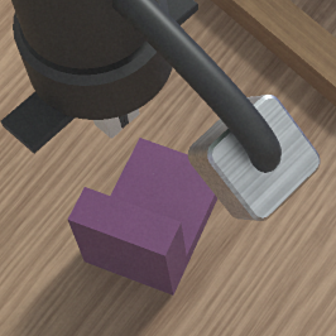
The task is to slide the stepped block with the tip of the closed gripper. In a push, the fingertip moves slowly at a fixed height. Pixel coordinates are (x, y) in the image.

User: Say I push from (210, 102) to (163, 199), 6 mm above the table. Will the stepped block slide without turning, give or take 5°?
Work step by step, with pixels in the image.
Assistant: In the image, it goes mostly down.
The center of mass is at (143, 225). Projected to the push's height, it's at (145, 236).
The push's line passes through the center of mass.
Pushing down, through the center of mass, slides it with almost no turn.
Answer: Yes.
